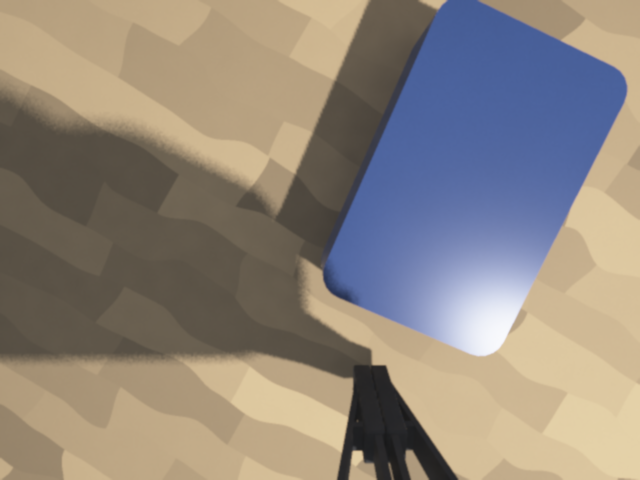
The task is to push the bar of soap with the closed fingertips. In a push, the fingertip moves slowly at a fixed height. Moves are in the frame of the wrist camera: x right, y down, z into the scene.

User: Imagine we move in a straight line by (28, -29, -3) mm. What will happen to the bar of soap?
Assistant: It slides, and turns counterclockwise by about 15° (seen from above).
